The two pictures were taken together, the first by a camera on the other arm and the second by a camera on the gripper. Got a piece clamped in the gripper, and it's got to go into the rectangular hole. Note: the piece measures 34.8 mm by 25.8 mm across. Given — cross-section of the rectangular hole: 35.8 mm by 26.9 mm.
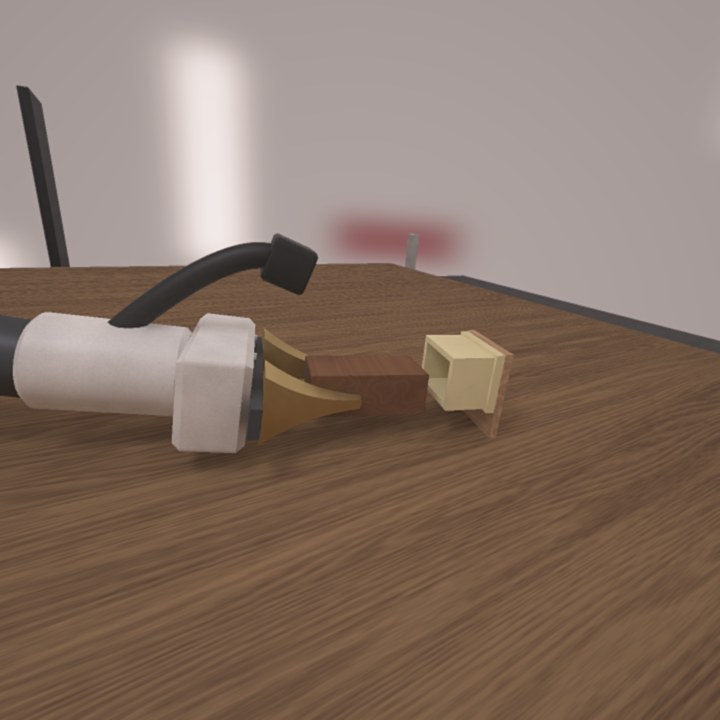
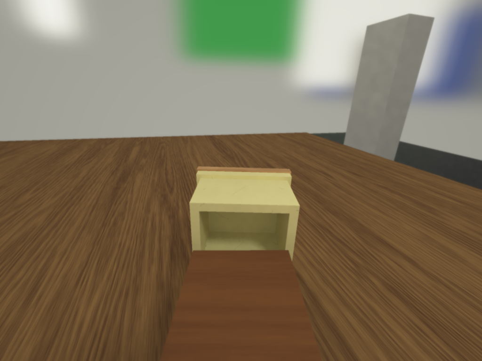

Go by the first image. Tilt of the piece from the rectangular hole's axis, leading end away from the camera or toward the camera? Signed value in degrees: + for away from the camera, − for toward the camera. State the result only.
+0.4
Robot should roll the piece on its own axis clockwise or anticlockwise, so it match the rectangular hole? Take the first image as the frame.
clockwise
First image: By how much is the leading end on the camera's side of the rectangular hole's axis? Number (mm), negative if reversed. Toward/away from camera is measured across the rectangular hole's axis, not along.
-4.3
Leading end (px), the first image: (417, 383)
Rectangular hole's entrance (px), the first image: (435, 370)
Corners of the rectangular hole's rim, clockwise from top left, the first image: (427, 341), (450, 361), (443, 402), (422, 378)
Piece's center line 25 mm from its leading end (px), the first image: (379, 383)
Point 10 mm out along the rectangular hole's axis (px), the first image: (420, 371)
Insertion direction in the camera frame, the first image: [0.98, -0.01, 0.22]
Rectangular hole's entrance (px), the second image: (243, 240)
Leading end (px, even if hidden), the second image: (240, 276)
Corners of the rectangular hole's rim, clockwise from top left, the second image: (199, 211), (289, 213), (283, 266), (201, 265)
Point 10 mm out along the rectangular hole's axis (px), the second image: (243, 256)
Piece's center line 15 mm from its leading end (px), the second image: (240, 310)
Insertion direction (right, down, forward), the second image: [0.00, -0.37, 0.93]
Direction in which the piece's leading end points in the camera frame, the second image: [0.00, -0.36, 0.93]
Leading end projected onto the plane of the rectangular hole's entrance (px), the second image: (240, 257)
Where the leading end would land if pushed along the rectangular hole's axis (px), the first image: (432, 382)
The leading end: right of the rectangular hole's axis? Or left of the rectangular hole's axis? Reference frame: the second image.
Left
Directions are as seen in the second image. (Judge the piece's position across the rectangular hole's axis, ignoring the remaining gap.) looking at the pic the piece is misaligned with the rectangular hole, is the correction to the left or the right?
to the right
